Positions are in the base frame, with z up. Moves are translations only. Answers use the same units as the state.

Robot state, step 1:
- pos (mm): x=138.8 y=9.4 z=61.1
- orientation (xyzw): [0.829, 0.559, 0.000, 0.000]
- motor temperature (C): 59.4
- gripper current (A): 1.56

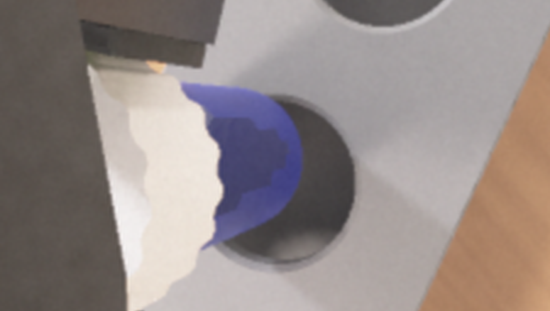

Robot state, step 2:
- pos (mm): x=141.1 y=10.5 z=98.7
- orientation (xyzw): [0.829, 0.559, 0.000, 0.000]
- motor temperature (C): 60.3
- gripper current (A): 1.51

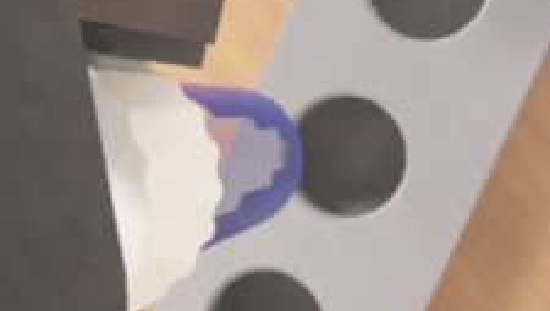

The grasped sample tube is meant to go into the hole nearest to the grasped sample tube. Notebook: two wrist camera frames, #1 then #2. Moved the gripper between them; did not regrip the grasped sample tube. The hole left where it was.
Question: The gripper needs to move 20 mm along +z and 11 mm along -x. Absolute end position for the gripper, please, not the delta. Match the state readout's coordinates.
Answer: x=130.1 y=10.5 z=118.7

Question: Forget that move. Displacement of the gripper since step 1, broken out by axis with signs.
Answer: x=2.3 y=1.1 z=37.6
